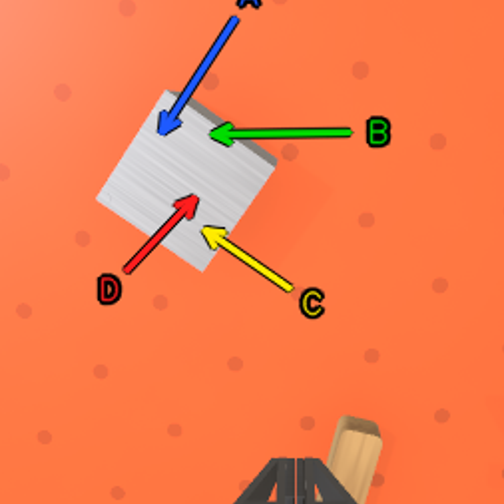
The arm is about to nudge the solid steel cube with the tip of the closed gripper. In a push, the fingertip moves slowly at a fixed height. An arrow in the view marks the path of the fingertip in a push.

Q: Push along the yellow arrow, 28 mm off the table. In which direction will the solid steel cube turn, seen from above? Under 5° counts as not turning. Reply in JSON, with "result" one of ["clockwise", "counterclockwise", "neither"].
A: {"result": "clockwise"}

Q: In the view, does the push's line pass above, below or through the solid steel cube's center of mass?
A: Below it

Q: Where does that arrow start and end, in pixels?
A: From (289, 288) to (205, 230)
